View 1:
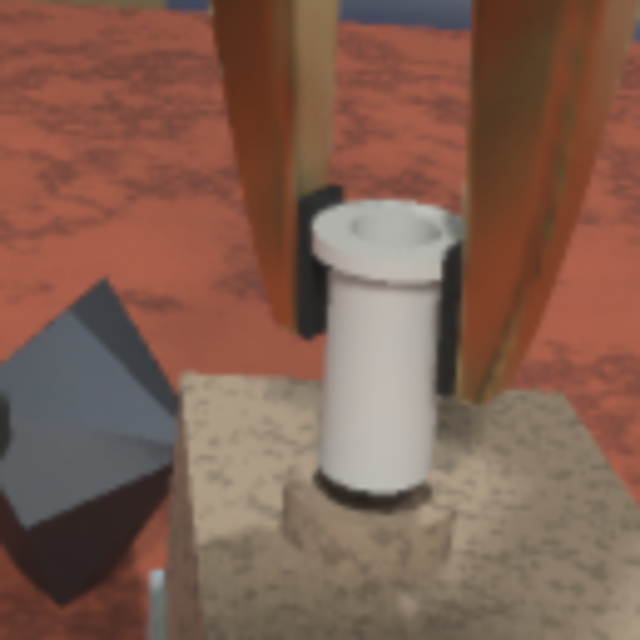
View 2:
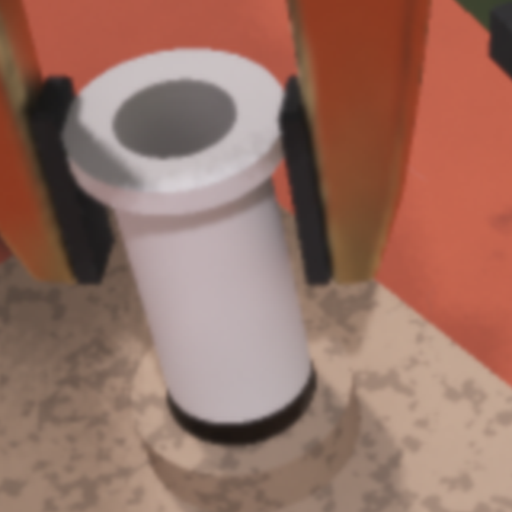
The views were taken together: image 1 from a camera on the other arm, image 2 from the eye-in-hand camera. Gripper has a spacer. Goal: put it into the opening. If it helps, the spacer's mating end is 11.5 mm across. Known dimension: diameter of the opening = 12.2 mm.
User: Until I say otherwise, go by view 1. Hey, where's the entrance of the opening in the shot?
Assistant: (372, 484)
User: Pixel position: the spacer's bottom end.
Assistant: (374, 461)
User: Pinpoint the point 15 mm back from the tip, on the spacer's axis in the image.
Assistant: (386, 327)
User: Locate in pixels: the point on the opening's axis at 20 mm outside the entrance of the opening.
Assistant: (396, 300)
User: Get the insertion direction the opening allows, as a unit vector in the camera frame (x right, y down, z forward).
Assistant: [-0.09, 0.93, 0.36]
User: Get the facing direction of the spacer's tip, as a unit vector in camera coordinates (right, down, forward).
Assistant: [-0.04, 0.91, 0.42]
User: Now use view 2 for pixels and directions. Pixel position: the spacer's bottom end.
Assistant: (238, 369)
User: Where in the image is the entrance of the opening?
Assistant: (241, 386)
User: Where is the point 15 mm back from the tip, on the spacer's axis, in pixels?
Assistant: (203, 228)
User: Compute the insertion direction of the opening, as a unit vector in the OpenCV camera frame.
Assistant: [0.01, 0.56, 0.83]
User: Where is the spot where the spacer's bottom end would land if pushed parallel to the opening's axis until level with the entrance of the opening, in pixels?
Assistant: (244, 388)
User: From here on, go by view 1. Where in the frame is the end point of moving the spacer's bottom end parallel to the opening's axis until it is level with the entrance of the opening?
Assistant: (371, 483)
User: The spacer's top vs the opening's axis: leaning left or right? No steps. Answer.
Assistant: Left
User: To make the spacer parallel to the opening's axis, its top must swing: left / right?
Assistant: Right
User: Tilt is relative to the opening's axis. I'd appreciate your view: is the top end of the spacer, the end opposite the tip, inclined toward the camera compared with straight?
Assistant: Yes
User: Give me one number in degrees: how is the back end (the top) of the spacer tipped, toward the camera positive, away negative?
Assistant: +4°
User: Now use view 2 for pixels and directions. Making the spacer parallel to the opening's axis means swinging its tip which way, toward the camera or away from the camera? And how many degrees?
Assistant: 5 degrees away
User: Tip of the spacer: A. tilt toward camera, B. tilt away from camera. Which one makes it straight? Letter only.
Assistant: B
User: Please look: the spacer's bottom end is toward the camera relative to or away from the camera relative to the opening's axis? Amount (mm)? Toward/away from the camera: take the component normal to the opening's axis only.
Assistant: 0.2 mm toward
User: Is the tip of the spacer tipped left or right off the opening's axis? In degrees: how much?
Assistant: 1 degree left
